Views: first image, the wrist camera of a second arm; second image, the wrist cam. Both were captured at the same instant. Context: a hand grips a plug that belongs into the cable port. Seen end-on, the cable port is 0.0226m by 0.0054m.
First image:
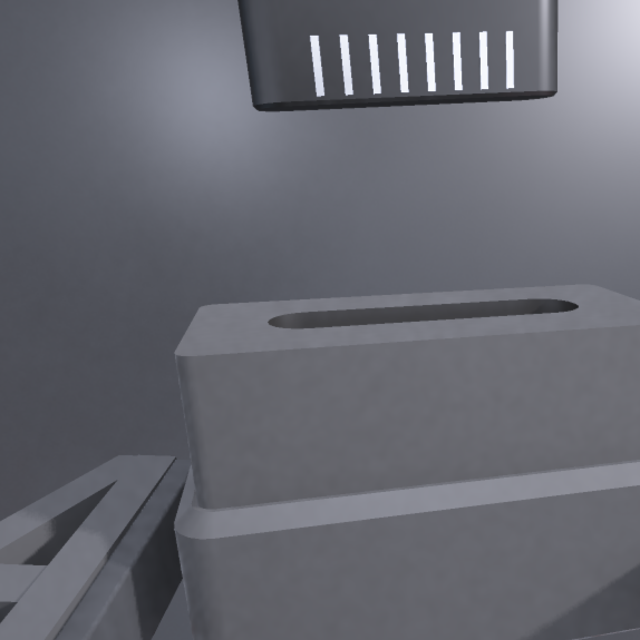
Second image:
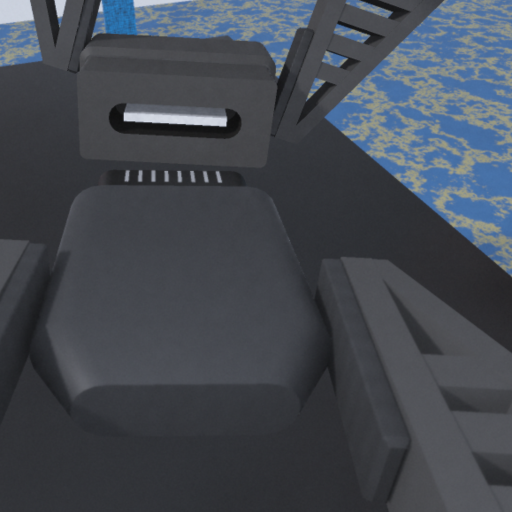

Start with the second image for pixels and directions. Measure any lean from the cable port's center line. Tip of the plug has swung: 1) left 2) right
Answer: 1

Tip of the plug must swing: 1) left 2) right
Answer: 2

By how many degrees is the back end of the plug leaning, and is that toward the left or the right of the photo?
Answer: 3°, toward the right.

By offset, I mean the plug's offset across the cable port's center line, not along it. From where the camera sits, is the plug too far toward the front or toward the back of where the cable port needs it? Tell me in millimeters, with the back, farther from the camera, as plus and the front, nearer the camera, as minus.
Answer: +4.8 mm

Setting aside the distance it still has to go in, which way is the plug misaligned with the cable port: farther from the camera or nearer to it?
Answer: Farther
